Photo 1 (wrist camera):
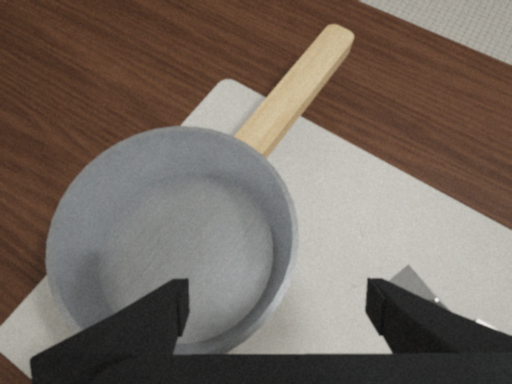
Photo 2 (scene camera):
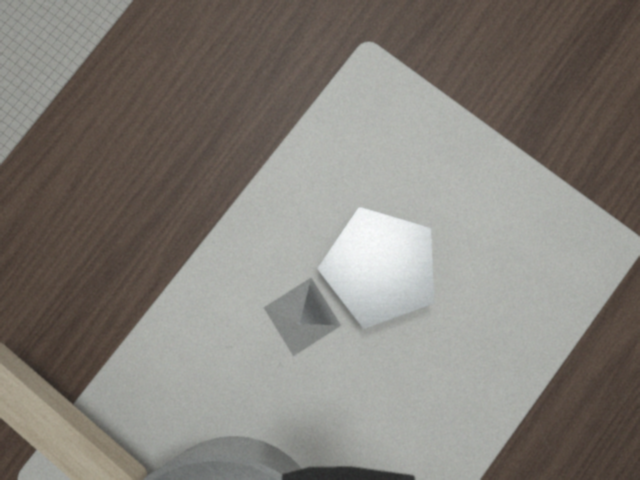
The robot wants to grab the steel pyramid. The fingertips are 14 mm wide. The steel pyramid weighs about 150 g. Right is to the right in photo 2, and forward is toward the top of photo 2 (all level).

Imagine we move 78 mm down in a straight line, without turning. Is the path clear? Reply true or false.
false
